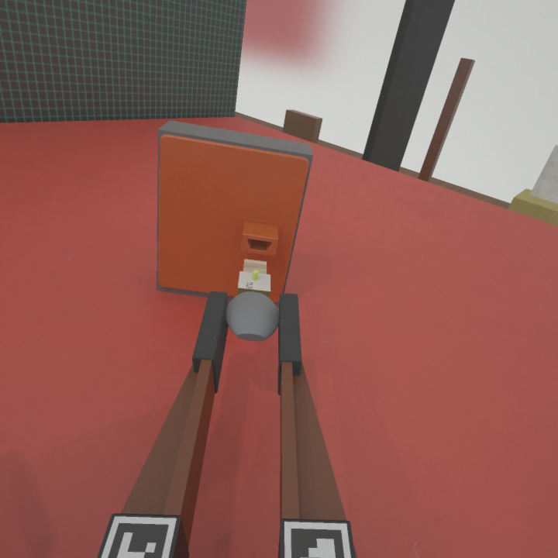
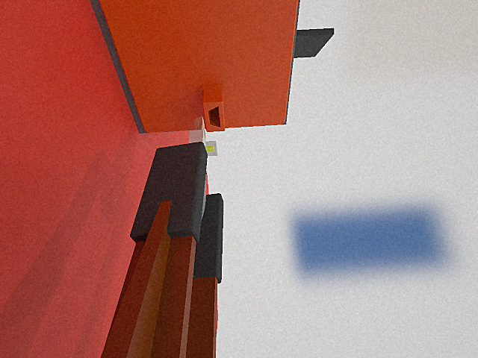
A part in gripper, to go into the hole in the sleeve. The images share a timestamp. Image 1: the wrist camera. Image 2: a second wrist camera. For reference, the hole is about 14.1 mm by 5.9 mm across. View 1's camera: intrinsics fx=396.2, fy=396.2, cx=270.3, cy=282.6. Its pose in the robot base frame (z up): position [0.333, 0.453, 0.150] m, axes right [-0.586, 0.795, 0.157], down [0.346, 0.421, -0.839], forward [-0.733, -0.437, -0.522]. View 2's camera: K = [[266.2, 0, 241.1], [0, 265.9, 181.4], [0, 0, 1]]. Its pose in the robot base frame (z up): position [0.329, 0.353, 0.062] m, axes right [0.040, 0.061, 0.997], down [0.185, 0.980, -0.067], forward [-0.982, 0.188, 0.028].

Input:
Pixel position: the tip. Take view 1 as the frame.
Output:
(254, 263)

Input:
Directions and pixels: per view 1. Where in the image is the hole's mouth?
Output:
(259, 245)

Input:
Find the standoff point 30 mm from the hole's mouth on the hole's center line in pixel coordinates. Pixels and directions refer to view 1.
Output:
(256, 273)

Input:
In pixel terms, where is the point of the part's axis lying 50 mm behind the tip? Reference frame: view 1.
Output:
(252, 320)

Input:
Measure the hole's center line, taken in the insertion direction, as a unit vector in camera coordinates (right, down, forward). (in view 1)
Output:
[0.01, -0.53, 0.85]

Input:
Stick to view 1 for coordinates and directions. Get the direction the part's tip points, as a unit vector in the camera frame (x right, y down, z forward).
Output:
[-0.01, -0.53, 0.85]

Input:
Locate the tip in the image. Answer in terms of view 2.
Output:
(200, 124)

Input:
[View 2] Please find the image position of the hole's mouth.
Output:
(214, 118)

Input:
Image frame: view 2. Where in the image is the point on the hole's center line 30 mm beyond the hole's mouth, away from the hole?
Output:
(214, 151)

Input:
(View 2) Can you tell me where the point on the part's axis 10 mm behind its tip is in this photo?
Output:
(199, 136)

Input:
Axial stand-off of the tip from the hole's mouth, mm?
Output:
7 mm

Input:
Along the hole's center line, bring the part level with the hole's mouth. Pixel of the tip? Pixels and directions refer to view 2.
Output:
(200, 117)

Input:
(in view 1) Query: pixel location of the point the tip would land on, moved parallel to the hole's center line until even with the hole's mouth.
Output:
(255, 257)

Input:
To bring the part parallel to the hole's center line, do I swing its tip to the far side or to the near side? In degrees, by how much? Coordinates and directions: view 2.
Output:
Far side, 2 degrees

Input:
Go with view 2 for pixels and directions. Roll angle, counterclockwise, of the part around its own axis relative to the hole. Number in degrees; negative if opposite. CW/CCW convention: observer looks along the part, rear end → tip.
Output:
1

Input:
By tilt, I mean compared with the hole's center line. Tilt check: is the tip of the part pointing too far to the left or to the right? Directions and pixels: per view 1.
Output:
left

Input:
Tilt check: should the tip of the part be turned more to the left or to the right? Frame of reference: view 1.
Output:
right
